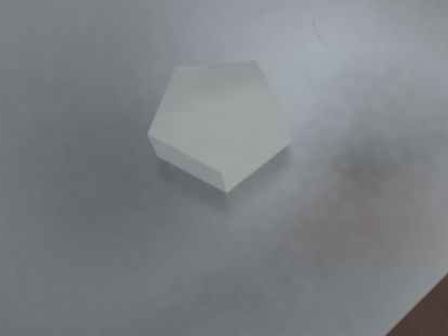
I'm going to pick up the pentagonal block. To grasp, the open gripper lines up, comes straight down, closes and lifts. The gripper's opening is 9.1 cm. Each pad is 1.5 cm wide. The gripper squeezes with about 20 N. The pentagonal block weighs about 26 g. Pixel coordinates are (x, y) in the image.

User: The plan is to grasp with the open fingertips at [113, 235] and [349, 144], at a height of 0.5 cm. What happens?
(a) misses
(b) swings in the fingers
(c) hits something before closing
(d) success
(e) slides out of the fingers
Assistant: e
